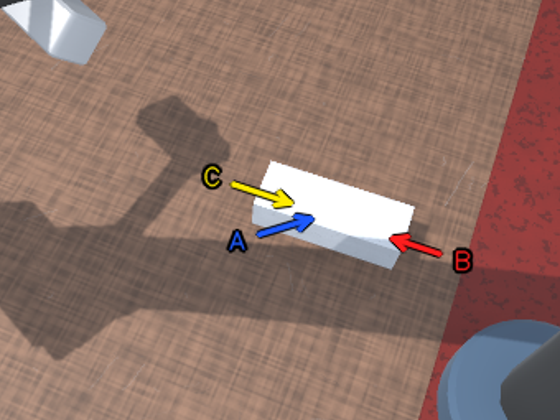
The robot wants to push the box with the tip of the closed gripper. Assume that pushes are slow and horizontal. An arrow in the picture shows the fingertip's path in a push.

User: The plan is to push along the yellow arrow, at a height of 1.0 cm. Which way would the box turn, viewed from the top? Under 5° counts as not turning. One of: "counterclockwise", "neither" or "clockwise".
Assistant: neither

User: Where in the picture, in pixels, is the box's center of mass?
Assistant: (331, 215)

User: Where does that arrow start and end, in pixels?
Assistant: From (233, 184) to (289, 202)
